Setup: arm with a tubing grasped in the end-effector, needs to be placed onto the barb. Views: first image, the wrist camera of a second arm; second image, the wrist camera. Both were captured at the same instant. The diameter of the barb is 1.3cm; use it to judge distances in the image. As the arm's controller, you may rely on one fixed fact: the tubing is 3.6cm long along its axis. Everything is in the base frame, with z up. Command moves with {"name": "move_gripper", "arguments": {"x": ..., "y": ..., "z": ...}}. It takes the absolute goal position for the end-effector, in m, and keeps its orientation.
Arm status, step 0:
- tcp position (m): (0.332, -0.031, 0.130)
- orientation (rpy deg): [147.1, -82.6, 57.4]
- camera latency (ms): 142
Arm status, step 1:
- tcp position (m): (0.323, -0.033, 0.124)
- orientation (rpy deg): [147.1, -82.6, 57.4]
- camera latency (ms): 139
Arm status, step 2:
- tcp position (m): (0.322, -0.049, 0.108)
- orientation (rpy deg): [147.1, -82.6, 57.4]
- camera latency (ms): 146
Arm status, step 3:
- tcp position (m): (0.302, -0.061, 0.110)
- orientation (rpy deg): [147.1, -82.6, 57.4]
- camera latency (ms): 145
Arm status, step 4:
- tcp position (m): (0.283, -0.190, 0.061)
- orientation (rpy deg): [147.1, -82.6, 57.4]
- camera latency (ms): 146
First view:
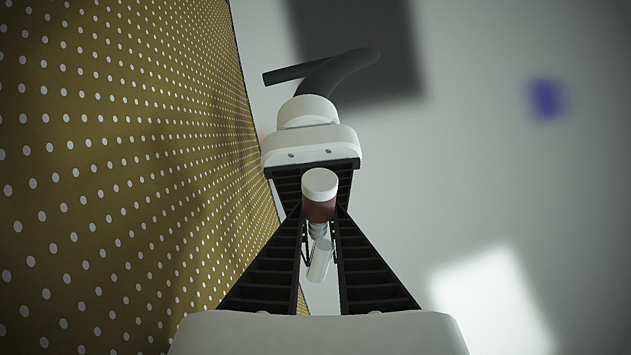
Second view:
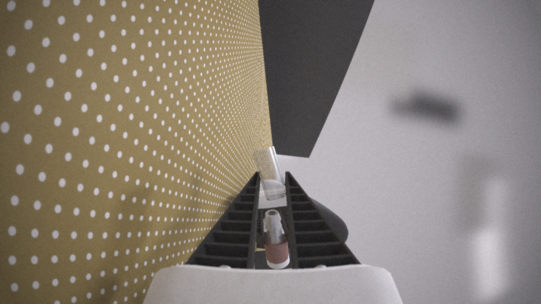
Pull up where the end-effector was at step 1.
(0.323, -0.033, 0.124)
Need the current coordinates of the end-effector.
(0.283, -0.190, 0.061)
